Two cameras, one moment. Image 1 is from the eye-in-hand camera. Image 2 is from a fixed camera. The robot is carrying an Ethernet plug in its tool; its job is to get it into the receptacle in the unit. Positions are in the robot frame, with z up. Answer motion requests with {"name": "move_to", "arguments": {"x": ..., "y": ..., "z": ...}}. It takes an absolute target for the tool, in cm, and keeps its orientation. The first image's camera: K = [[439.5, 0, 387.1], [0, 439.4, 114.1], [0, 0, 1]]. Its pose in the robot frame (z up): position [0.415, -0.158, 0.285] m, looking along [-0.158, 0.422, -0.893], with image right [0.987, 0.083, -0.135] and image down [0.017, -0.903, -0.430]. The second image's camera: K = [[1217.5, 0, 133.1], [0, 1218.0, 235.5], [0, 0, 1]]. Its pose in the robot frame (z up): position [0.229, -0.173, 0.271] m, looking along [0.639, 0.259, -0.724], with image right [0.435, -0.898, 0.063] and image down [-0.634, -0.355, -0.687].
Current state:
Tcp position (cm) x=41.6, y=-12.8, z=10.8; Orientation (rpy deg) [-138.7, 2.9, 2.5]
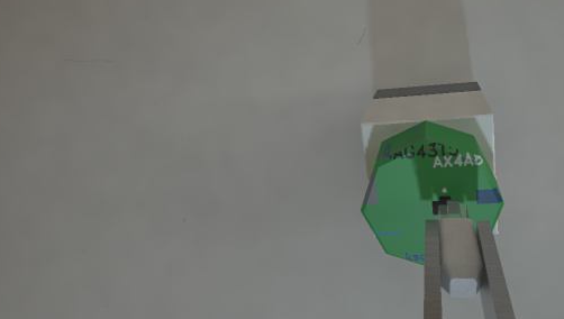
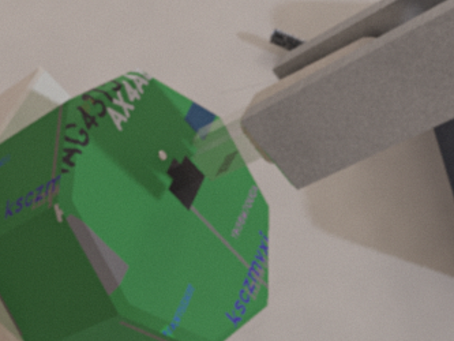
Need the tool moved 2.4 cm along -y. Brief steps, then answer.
Now at x=41.6, y=-12.8, z=10.8
Move by x=0.0, y=-2.4, z=0.0
x: 41.6 + 0.0 = 41.6
y: -12.8 - 2.4 = -15.2
z: 10.8 + 0.0 = 10.8
So: {"name": "move_to", "arguments": {"x": 41.6, "y": -15.2, "z": 10.8}}

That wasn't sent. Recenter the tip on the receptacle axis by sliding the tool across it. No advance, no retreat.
{"name": "move_to", "arguments": {"x": 41.3, "y": -13.0, "z": 10.7}}
